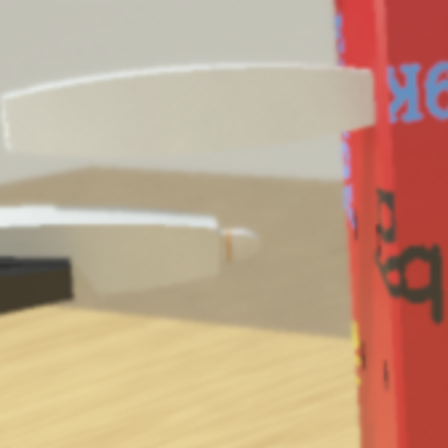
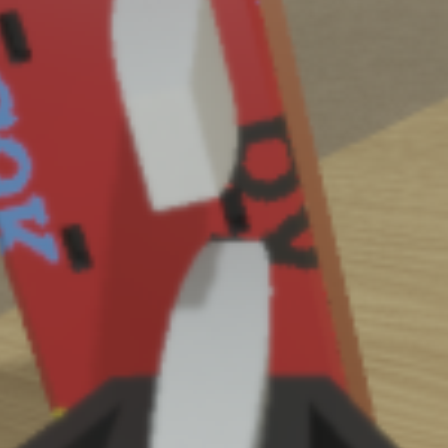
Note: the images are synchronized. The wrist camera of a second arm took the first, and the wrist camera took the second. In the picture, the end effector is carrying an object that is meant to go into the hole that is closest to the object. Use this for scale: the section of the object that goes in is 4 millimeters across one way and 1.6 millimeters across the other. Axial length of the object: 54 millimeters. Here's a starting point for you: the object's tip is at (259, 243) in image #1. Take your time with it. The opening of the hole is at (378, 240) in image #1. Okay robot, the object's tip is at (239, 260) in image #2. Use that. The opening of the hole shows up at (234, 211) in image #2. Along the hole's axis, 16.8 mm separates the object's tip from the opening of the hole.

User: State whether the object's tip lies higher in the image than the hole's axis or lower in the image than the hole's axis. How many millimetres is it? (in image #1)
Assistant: Higher, 1 mm
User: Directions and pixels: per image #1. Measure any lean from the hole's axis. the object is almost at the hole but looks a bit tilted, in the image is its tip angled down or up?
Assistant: its tip is angled down.
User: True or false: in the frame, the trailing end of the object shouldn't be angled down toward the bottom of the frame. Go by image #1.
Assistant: False
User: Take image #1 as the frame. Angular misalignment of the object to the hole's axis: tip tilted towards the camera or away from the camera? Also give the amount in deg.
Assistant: Towards, 3°
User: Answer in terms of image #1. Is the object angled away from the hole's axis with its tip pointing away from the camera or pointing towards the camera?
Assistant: Towards
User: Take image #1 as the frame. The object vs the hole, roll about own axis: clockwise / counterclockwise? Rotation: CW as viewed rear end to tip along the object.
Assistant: Clockwise
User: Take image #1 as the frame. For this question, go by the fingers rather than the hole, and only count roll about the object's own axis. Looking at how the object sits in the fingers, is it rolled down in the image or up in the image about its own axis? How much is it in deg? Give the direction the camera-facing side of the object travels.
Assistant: Down, 3°
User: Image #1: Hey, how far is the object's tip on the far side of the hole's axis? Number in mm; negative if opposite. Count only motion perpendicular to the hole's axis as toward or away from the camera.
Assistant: 0
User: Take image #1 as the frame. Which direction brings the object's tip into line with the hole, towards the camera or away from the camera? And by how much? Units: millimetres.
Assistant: 0 mm
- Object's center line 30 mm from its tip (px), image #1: (35, 253)
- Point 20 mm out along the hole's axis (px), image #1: (236, 253)
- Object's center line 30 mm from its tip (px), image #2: (217, 407)
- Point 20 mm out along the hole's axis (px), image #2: (239, 287)
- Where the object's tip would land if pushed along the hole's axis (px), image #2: (235, 199)
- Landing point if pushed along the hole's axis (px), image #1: (378, 233)
